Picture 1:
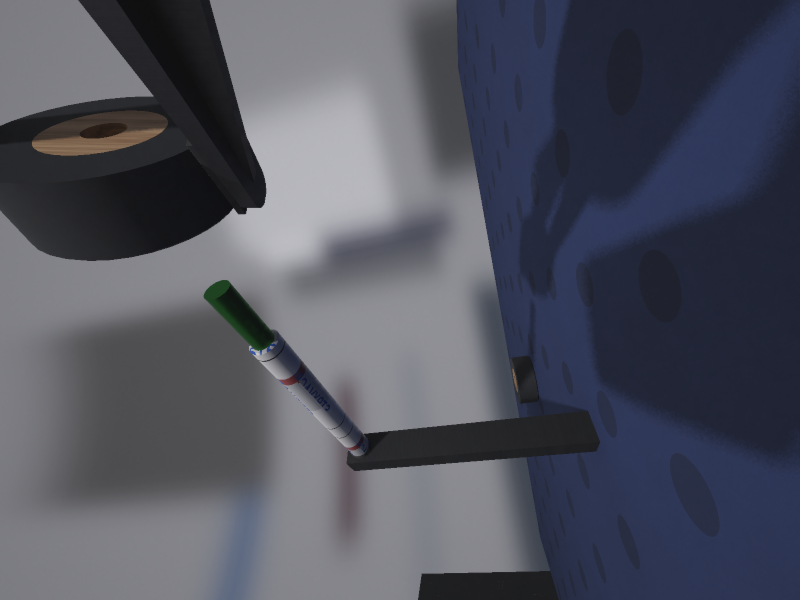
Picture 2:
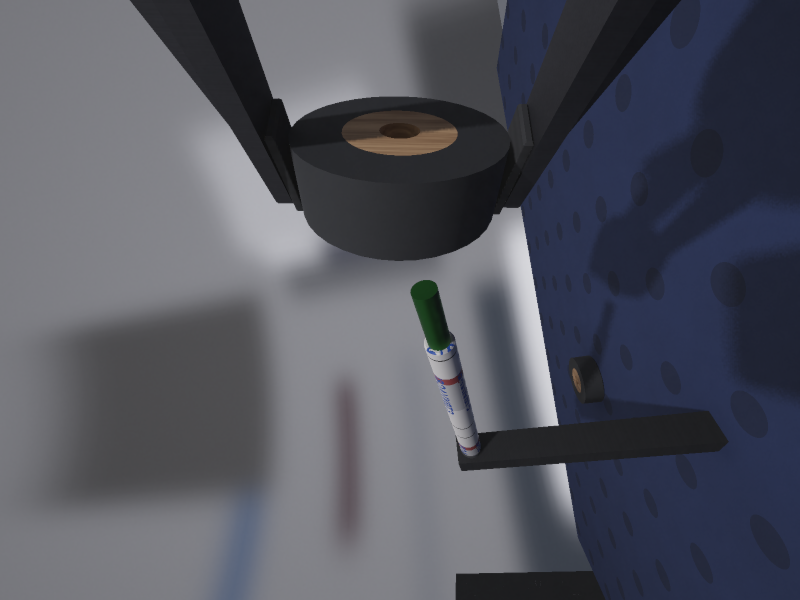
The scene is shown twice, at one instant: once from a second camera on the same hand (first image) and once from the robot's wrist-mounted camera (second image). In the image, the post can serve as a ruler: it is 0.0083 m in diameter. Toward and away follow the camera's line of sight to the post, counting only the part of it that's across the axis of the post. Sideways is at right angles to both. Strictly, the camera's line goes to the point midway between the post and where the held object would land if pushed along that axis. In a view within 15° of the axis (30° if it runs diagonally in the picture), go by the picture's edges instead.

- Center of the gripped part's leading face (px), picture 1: [146, 203]
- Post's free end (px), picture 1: [216, 289]
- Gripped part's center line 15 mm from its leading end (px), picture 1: [109, 139]
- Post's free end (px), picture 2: [423, 289]
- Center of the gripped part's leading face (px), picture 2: [398, 203]
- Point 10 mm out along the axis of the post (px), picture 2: [416, 264]
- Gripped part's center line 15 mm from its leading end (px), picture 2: [399, 139]
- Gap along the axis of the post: 28.3 mm
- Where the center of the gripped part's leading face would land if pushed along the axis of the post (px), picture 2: [422, 284]
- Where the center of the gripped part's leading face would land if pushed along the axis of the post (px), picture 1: [218, 284]
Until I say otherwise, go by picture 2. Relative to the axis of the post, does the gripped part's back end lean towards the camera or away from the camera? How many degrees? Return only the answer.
Towards, 3 degrees
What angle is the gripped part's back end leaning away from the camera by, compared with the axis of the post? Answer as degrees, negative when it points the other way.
-3
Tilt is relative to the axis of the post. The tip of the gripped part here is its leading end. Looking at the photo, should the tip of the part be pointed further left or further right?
It should be pointed further right.
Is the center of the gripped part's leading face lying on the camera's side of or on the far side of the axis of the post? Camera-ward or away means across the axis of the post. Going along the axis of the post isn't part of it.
Far side
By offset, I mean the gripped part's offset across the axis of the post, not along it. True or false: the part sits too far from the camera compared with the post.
True
